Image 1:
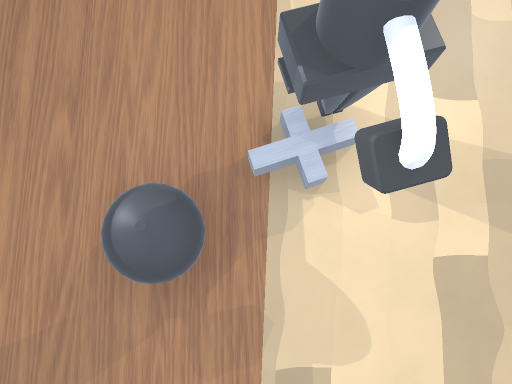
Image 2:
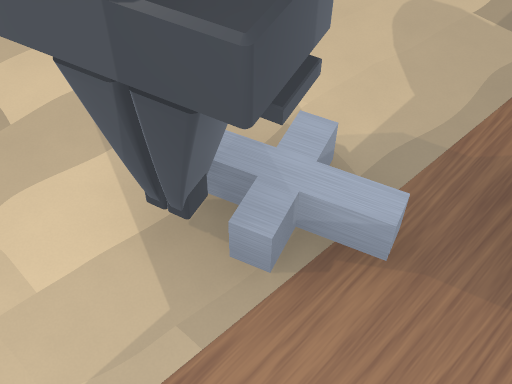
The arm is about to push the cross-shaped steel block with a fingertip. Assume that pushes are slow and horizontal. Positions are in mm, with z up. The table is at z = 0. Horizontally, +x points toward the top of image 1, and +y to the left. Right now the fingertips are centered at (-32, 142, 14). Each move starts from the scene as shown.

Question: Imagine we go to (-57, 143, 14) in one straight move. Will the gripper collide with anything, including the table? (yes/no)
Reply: yes

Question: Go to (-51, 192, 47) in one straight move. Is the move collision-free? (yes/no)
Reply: yes

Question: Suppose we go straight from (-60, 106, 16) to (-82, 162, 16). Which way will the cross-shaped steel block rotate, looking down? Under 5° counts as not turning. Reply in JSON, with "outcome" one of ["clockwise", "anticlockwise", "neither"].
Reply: {"outcome": "clockwise"}

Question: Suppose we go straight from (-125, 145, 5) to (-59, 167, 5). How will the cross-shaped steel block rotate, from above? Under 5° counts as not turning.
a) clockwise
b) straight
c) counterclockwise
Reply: b

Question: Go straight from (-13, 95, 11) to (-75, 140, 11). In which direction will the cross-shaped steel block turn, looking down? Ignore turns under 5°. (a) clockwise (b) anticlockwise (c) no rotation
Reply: a

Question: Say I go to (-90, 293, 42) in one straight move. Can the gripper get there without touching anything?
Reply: No.

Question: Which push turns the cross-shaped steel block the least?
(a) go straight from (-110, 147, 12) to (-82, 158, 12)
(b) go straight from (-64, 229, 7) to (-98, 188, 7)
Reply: (a)

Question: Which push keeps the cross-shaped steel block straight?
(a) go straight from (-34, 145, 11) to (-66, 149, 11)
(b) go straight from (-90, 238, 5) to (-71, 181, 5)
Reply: (b)

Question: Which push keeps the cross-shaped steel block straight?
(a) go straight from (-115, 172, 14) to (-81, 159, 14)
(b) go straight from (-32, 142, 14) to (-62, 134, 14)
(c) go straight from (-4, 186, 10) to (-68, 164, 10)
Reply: (c)

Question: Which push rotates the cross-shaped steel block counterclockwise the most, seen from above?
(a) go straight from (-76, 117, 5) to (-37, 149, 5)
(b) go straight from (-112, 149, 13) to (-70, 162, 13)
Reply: (a)

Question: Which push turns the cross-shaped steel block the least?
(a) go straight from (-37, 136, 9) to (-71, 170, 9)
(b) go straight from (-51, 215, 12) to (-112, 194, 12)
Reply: (a)
